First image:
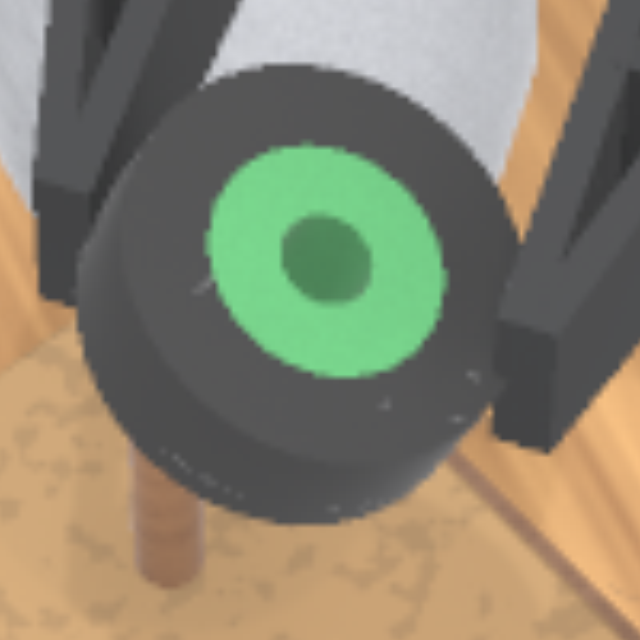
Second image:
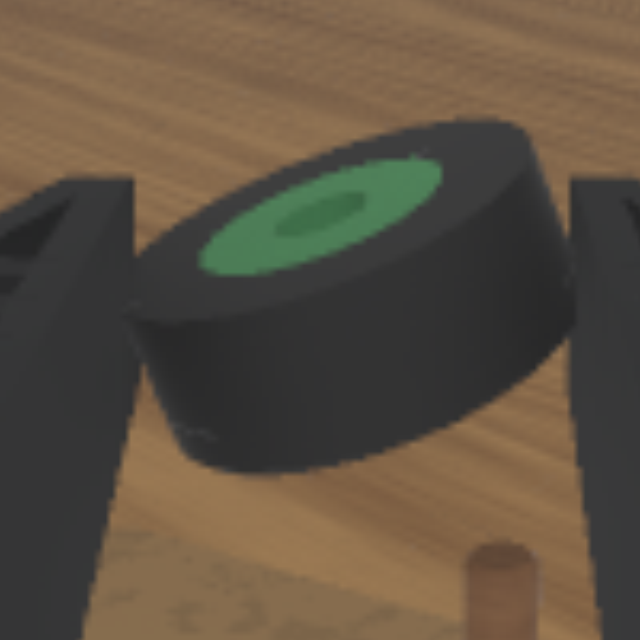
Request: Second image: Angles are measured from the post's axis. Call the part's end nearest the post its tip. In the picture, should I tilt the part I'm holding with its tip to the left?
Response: Yes
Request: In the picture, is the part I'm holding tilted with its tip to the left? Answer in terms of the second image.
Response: No
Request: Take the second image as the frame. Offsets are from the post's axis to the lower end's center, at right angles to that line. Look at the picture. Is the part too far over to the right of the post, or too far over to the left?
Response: left
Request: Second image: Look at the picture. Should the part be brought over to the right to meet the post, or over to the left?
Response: right
